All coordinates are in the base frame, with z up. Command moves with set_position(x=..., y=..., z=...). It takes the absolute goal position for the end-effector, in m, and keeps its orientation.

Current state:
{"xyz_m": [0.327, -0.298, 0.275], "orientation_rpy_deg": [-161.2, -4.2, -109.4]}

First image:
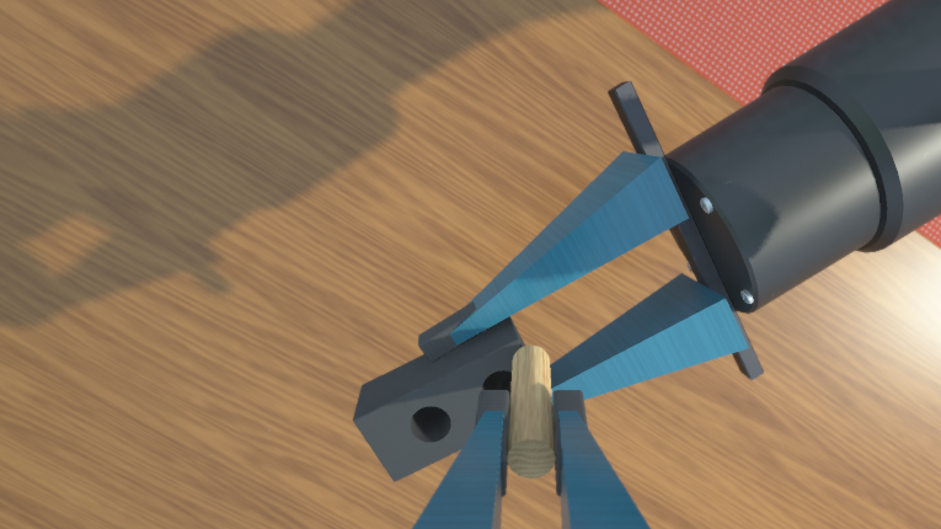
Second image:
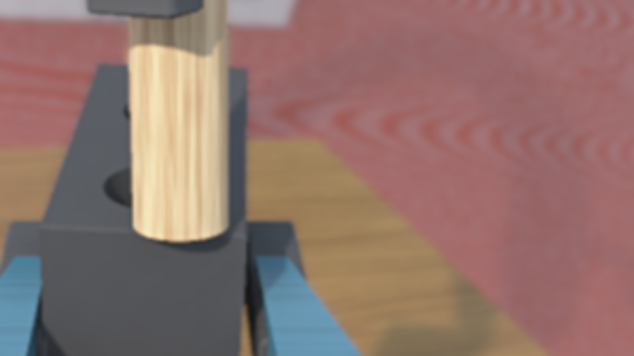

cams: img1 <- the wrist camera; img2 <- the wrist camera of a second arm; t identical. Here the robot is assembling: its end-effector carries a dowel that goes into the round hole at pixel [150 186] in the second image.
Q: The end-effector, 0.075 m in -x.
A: set_position(x=0.252, y=-0.298, z=0.275)
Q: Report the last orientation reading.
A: [-161.2, -4.2, -109.4]
